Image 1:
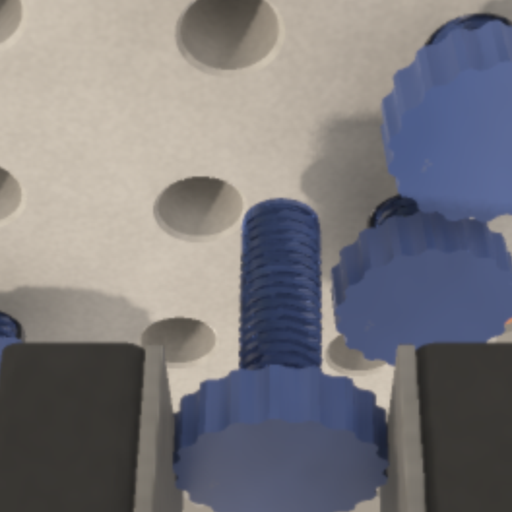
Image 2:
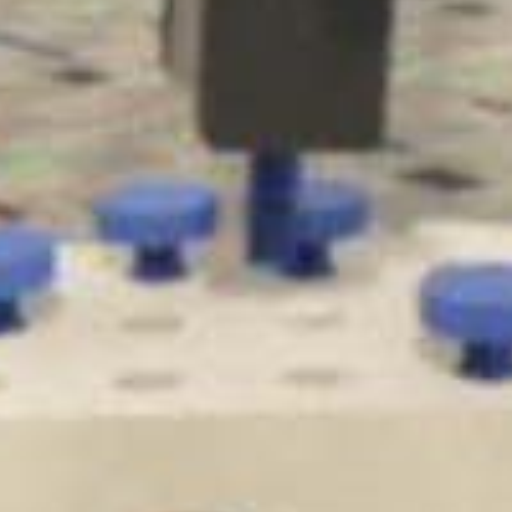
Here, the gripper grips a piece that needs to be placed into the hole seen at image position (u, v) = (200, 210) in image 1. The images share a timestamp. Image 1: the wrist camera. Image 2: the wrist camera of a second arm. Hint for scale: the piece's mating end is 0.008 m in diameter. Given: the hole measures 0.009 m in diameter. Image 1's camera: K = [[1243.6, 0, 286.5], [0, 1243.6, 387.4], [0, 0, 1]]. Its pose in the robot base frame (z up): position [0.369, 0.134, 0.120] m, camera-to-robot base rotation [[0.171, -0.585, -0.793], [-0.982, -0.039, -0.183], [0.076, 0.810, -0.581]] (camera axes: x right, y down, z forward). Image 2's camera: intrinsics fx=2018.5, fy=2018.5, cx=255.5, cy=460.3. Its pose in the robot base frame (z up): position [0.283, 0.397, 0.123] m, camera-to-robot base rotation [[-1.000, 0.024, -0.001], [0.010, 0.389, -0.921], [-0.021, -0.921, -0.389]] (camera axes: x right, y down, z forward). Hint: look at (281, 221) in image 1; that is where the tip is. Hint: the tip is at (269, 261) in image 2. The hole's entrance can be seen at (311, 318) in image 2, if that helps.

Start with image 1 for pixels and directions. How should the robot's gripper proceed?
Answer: Tilt the piece's back end 4° right and 3° towards the camera, pivoting on its tip. Move the piece 8.1 mm left and 4.4 mm away from the camera. Then push it straight in.
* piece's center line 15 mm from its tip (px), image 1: (280, 346)
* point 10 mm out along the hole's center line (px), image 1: (204, 282)
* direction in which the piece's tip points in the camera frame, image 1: [0.00, -0.85, 0.53]
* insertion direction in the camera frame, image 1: [-0.08, -0.81, 0.58]
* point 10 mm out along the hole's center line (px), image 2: (310, 252)
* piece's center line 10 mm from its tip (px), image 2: (273, 196)
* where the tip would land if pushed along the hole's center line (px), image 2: (270, 303)
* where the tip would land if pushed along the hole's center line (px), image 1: (276, 174)
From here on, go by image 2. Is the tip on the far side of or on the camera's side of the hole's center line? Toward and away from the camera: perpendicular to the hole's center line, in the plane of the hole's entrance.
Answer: far side
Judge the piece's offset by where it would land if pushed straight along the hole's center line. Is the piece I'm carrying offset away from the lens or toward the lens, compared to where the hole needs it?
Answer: It's offset away from the lens.
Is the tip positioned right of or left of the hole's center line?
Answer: left
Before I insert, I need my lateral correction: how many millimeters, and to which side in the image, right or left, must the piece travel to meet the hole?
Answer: 6.0 mm, right
